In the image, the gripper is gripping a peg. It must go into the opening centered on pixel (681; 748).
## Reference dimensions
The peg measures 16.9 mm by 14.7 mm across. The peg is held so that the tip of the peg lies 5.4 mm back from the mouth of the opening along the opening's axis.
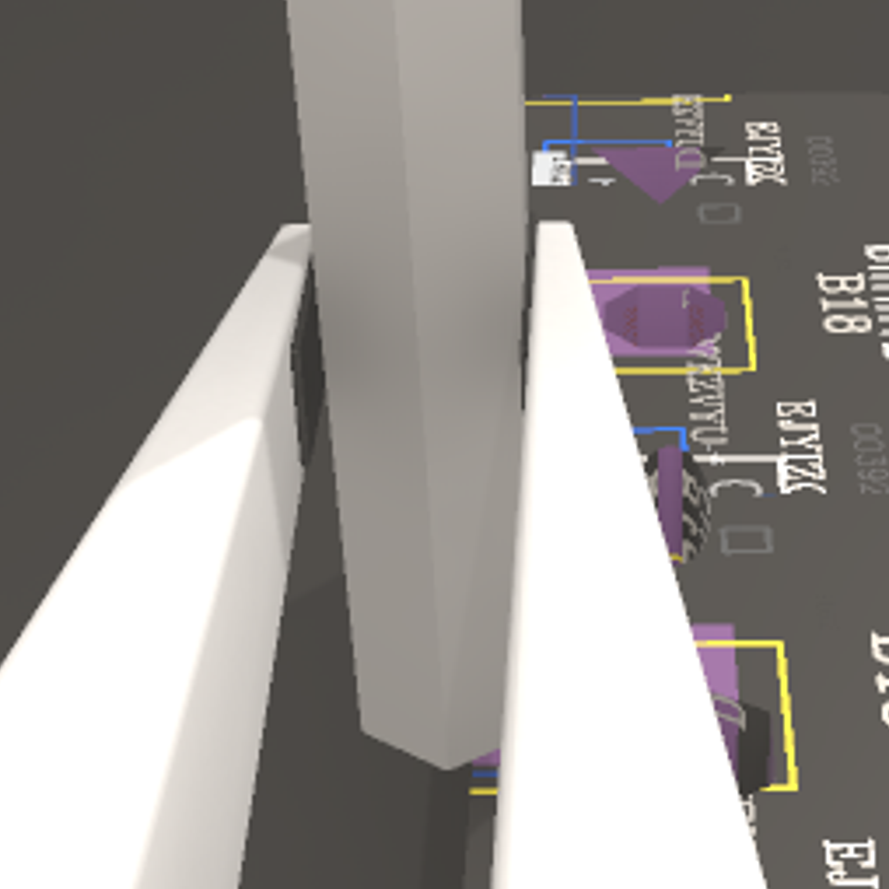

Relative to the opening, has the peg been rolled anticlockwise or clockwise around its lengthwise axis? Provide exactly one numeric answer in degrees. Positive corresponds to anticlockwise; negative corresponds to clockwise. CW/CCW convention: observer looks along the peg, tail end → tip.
0.0

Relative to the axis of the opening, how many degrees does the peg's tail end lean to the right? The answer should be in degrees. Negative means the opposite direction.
0.2

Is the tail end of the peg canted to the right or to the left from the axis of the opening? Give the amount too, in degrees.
0.2° right

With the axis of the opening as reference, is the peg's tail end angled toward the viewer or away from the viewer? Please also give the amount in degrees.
8.0° toward

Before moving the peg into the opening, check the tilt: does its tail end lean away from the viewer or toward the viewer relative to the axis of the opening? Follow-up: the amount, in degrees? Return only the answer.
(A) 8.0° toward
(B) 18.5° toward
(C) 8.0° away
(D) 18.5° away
A

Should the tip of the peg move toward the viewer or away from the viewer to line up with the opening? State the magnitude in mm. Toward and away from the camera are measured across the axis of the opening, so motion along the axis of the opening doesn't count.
1 mm toward
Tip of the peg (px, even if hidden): [453, 695]
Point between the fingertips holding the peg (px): [431, 267]
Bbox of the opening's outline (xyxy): [589, 683, 775, 817]
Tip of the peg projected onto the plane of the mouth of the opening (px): [455, 744]
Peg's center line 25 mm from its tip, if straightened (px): [438, 451]
